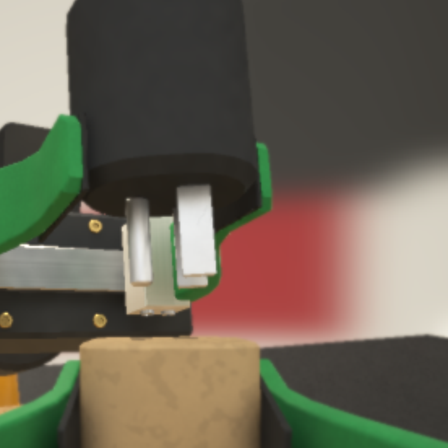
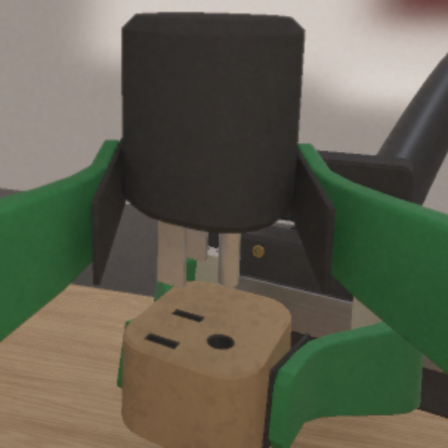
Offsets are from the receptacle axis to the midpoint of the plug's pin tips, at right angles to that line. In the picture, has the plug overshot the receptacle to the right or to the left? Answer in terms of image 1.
It has overshot to the right.

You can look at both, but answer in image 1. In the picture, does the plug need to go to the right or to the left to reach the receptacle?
It needs to go to the left.

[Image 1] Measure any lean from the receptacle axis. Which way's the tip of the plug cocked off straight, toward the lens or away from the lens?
Toward

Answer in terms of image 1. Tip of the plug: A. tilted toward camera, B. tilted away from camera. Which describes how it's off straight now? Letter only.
A

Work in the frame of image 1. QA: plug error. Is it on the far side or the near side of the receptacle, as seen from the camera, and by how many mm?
Near side, 4.6 mm

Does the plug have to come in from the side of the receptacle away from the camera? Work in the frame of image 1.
No

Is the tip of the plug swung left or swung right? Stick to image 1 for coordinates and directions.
It's swung right.

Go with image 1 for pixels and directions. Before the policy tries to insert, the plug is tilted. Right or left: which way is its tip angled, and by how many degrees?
Right, 3 degrees

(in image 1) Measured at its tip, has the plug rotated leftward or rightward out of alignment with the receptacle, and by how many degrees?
Rightward, 3°
